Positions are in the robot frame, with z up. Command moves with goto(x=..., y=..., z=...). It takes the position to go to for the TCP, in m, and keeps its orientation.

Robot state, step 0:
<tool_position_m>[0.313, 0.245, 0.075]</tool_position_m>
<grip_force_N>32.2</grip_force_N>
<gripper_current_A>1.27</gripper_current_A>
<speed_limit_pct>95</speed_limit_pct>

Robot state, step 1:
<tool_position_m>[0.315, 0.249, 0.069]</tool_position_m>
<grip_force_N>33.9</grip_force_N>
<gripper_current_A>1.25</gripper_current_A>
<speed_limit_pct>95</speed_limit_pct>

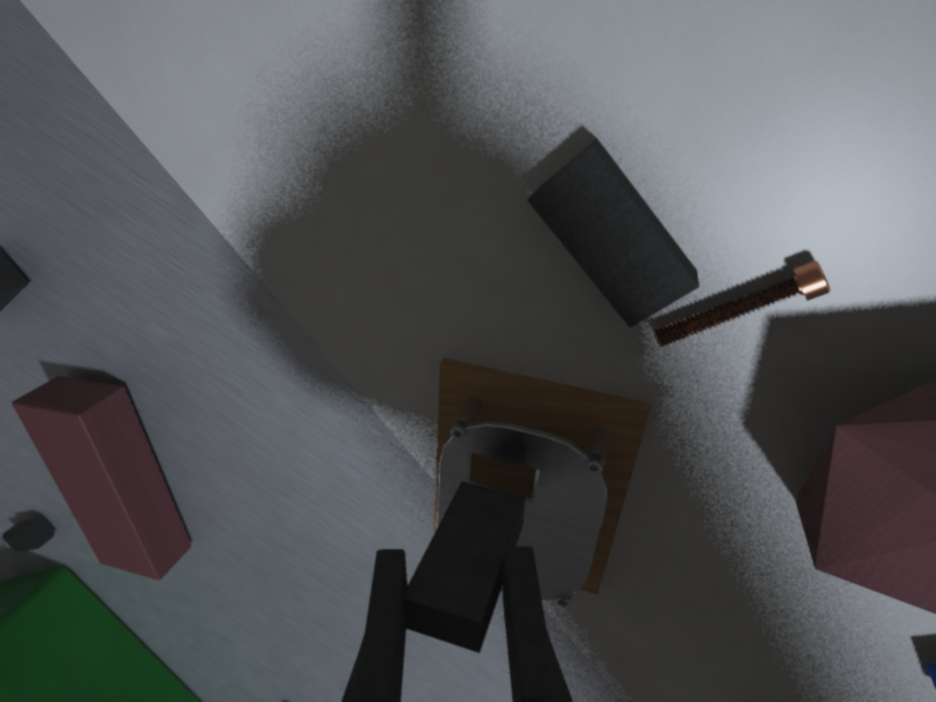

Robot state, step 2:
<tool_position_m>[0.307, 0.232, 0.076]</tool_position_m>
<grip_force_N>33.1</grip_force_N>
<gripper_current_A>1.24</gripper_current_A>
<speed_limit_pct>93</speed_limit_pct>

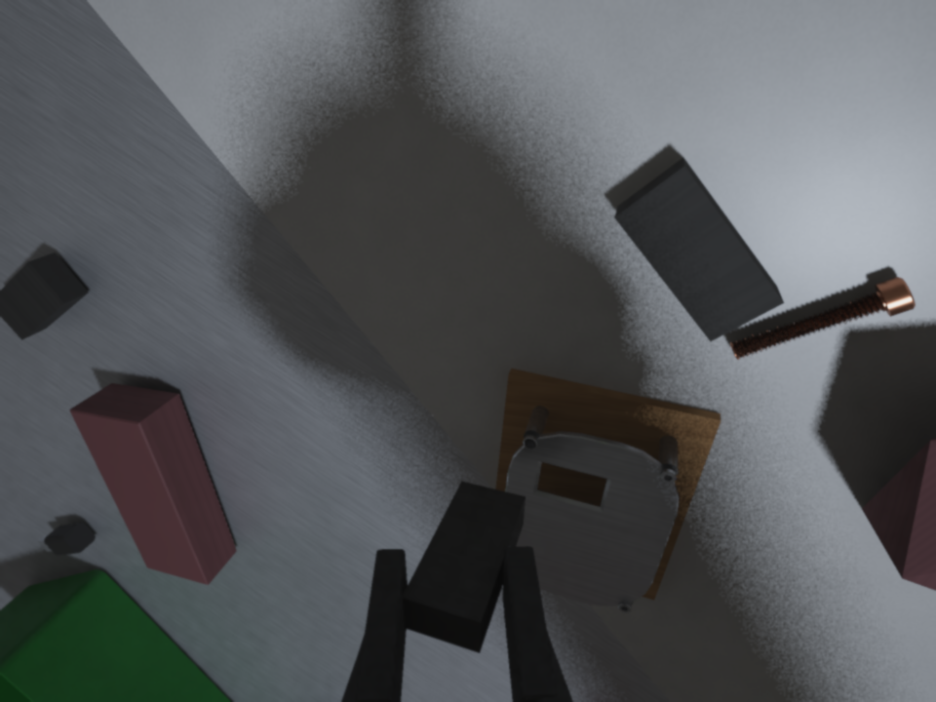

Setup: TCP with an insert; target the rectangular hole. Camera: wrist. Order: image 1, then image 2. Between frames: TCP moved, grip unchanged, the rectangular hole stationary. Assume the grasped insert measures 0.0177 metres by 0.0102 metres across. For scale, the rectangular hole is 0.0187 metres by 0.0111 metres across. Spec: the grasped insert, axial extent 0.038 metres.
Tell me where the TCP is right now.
[0.307, 0.232, 0.076]
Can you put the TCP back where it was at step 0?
goto(x=0.313, y=0.245, z=0.075)
